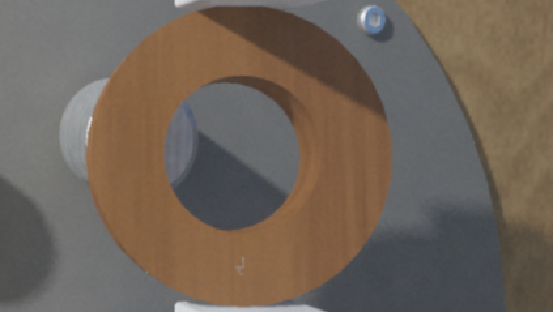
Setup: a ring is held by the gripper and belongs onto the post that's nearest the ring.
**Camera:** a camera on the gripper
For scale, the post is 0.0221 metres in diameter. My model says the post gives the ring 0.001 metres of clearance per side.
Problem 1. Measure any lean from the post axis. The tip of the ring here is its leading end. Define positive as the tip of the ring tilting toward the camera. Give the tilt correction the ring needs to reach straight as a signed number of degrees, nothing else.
16
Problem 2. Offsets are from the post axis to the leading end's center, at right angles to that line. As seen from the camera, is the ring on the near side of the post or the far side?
far
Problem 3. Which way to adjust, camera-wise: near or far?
Near.
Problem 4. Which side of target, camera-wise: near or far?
Far.
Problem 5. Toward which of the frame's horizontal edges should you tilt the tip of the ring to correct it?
Toward the top edge
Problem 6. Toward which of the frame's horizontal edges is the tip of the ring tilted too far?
Toward the bottom edge
